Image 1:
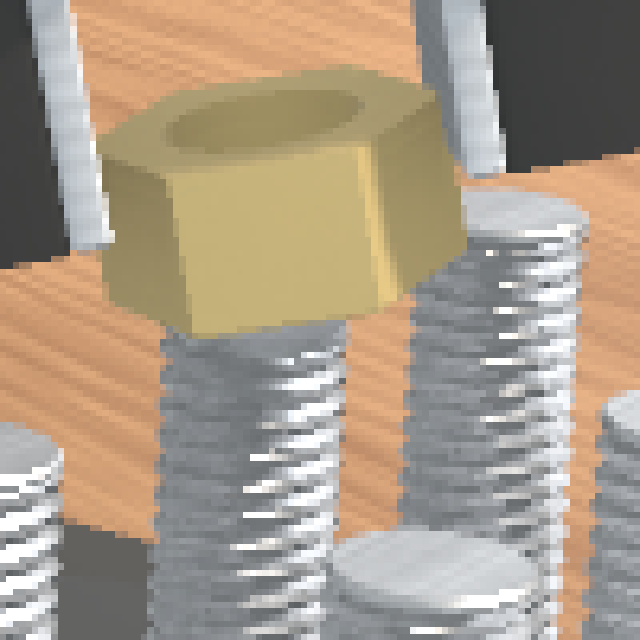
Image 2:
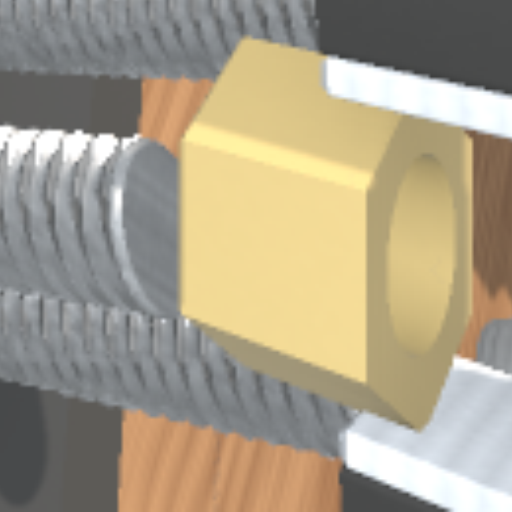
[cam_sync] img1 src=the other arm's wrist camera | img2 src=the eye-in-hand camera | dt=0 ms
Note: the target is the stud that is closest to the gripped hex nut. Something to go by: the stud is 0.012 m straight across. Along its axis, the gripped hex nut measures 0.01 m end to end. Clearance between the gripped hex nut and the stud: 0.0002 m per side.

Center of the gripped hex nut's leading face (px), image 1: (288, 279)
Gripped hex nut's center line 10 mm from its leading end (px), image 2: (418, 253)
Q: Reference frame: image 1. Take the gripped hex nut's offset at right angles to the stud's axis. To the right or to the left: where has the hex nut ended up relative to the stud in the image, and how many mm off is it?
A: To the right, 1.8 mm
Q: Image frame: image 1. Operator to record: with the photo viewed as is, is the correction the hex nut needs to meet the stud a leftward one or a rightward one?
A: Leftward
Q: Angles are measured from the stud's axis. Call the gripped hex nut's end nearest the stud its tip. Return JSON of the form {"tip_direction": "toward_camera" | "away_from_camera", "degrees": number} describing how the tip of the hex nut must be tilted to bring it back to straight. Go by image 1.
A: {"tip_direction": "toward_camera", "degrees": 1.6}
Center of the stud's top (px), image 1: (256, 317)
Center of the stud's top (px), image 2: (164, 228)
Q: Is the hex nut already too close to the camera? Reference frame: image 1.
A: Yes
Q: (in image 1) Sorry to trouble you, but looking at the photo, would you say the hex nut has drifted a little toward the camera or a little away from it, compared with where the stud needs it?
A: toward
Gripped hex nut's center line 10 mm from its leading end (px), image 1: (262, 123)
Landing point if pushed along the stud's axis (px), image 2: (183, 192)
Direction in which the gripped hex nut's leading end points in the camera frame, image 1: [0.18, 0.94, 0.28]
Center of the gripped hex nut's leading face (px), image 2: (239, 198)
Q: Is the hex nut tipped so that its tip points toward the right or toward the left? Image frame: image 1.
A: Its tip points toward the right.
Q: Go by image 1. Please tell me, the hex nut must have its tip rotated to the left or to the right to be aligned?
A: To the left.
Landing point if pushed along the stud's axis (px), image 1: (284, 336)
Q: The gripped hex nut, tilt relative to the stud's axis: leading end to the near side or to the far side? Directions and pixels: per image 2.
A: Near side
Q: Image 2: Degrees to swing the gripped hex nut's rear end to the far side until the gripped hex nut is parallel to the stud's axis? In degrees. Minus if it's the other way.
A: -4.1
